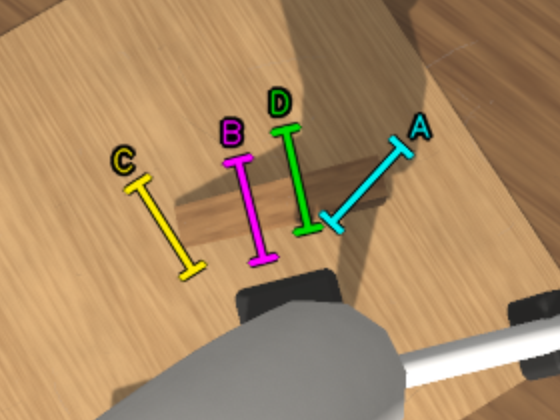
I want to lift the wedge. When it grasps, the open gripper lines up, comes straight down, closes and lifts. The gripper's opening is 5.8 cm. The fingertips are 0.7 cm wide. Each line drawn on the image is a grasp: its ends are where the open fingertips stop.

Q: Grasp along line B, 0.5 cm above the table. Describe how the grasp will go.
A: It's held firmly, and lifts cleanly.
